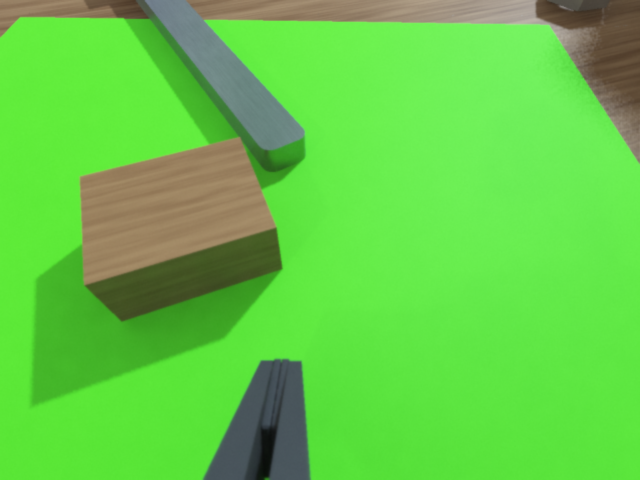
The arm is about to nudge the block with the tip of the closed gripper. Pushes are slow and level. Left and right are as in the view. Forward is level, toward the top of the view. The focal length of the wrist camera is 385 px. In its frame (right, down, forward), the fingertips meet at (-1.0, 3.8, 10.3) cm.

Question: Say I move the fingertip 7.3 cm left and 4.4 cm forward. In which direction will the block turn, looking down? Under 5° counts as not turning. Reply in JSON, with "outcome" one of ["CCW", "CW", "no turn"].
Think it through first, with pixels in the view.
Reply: The push goes from (282, 380) to (70, 245).
In the view, it goes mostly left.
The center of mass is at (184, 224). Projected to the push's height, it's at (180, 216).
The push's line passes below the center of mass.
Pushing left, below the center of mass, turns it clockwise.
Answer: {"outcome": "CW"}
